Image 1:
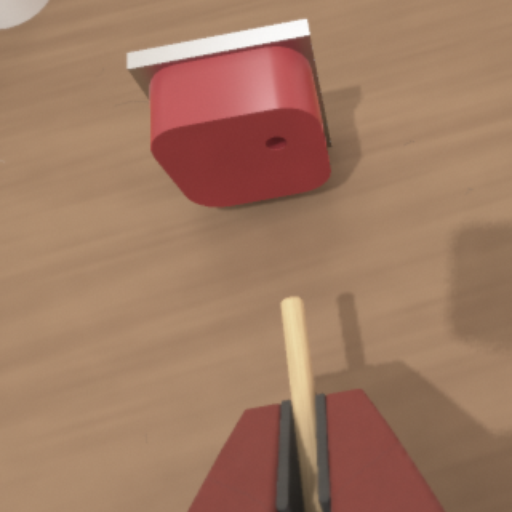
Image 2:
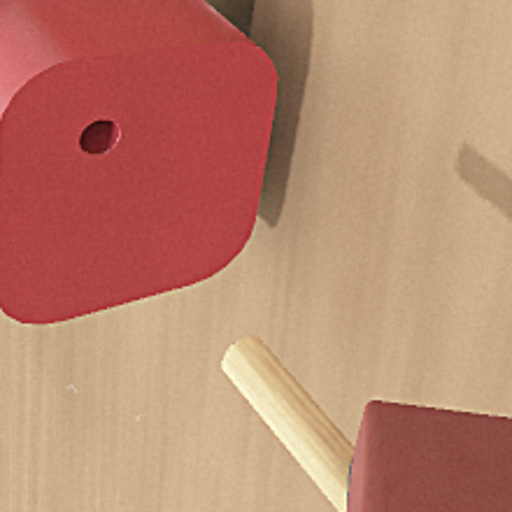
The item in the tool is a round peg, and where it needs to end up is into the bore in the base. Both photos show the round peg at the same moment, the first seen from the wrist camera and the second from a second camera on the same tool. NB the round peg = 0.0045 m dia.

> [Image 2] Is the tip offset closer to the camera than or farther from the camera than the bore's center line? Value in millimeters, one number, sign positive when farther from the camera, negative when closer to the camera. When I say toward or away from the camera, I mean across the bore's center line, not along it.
-2

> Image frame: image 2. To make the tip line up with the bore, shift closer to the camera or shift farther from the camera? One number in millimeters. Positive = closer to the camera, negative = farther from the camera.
-2
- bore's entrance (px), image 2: [100, 137]
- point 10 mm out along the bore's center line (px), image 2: [138, 180]
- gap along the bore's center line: 40 mm
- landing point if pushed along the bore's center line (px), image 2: [66, 146]
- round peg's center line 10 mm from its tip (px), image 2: [295, 418]
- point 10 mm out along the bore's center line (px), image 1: [281, 179]
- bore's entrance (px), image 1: [276, 143]
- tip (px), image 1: [291, 299]
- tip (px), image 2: [239, 351]
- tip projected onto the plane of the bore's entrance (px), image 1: [270, 133]
